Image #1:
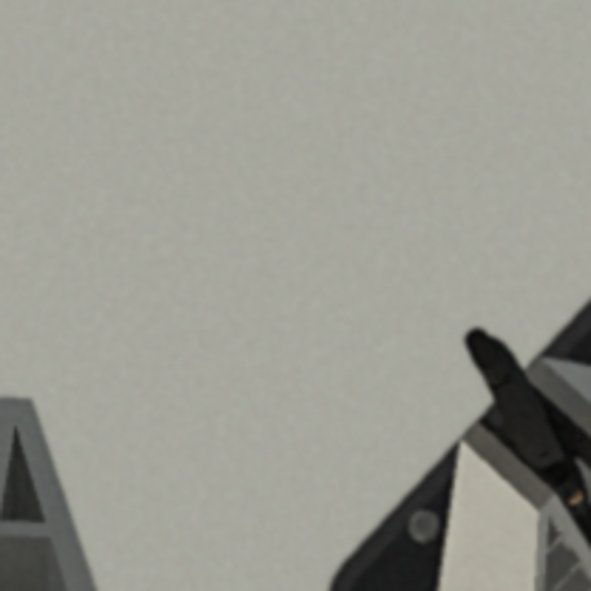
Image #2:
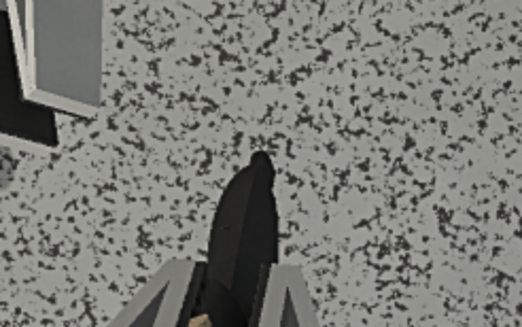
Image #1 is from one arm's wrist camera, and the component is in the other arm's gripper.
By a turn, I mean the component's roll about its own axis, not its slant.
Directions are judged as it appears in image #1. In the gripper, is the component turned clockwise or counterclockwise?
Clockwise
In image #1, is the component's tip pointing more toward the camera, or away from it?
Toward
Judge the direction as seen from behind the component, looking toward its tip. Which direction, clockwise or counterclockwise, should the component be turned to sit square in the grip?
Clockwise
